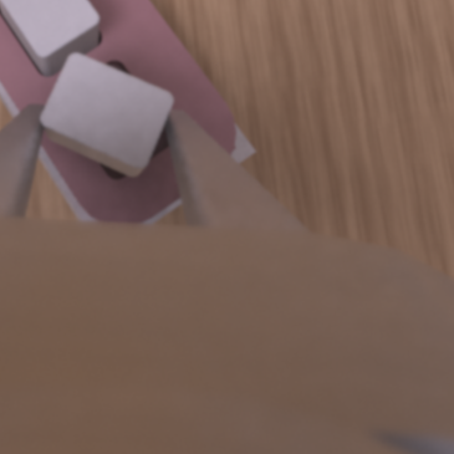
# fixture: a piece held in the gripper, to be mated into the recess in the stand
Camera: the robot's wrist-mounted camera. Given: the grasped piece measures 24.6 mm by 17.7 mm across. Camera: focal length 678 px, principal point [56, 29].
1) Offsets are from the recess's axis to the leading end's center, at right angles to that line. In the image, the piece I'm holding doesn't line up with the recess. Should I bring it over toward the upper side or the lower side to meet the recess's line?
upper
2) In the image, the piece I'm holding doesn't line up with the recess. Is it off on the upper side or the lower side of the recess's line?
lower
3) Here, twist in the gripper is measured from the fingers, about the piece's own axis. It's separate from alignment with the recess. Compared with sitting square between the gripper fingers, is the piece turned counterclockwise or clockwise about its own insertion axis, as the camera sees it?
Clockwise
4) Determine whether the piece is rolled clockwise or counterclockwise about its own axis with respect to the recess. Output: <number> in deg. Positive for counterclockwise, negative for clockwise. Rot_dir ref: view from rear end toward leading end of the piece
32
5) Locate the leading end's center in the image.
[104, 125]
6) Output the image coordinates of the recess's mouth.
[115, 118]
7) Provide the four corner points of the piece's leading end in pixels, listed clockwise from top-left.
[74, 73], [164, 113], [137, 179], [44, 137]
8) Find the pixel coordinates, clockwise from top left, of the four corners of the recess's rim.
[54, 96], [117, 55], [177, 140], [113, 184]
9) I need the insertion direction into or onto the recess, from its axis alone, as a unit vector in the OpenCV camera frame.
[0.05, 0.28, 0.96]
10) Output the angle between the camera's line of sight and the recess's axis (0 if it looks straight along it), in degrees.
9°
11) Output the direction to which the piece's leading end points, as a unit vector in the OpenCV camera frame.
[0.05, 0.28, 0.96]
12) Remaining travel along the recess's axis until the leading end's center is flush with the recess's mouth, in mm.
Unclear from nearly end-on: about 0 to 11 mm. A look from the side would help.
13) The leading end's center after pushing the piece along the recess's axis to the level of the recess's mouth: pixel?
[104, 128]
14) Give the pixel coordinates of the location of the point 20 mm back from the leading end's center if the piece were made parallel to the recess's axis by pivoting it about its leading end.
[106, 111]
